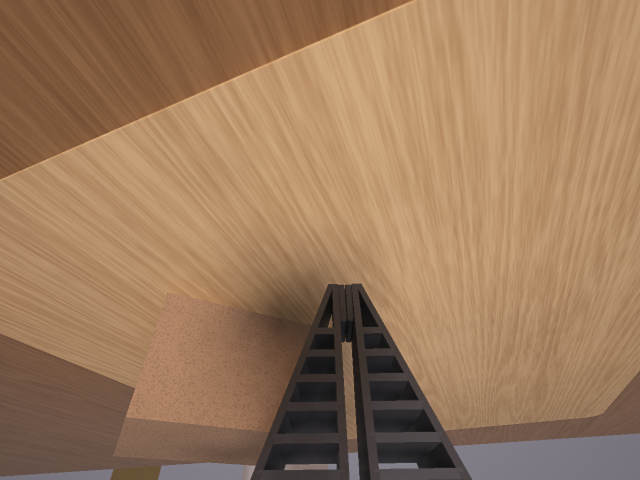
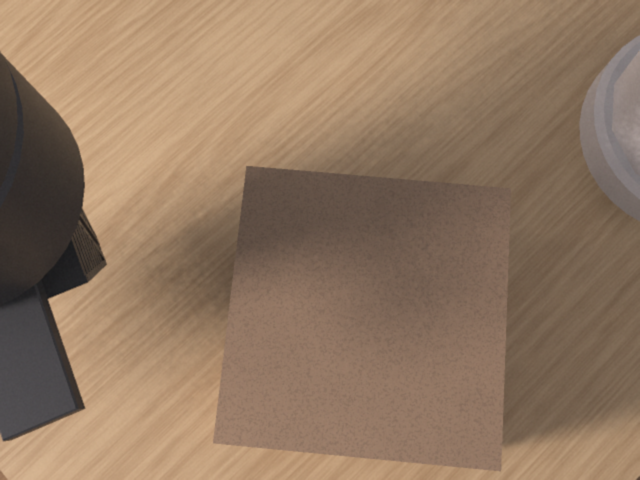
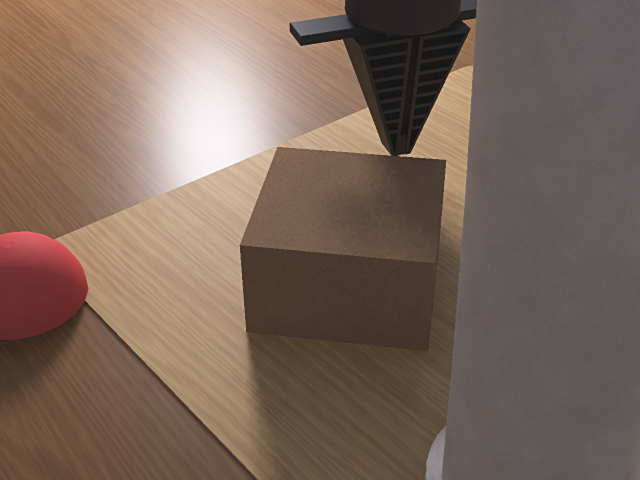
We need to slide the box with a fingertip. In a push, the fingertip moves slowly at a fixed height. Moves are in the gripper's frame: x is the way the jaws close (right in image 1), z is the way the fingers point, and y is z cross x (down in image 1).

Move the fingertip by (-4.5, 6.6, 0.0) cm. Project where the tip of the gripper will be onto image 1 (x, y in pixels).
(256, 363)

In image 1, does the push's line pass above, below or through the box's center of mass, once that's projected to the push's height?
Through it

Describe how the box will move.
It slides along with almost no turn.
